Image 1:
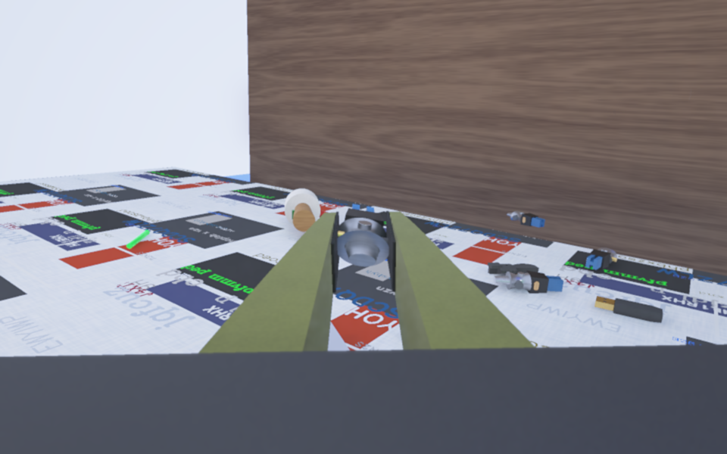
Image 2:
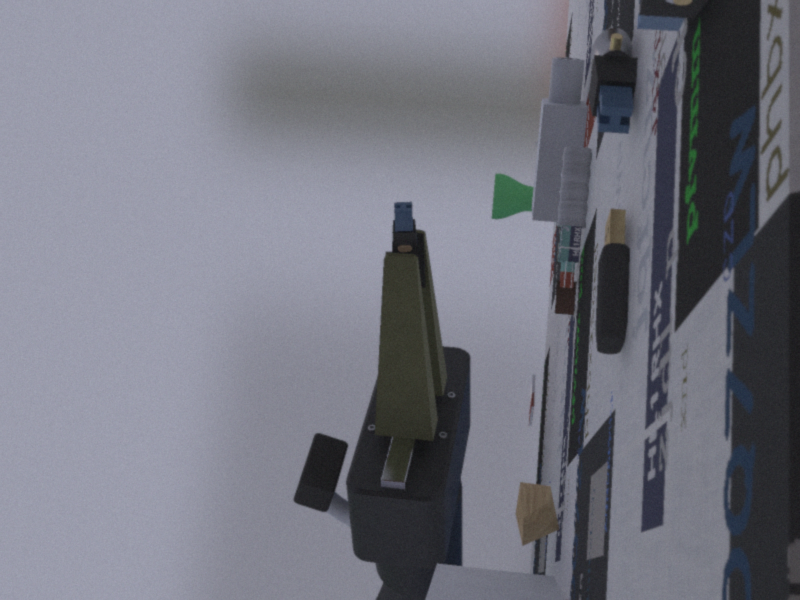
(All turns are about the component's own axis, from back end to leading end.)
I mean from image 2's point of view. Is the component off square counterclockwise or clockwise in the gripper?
counterclockwise
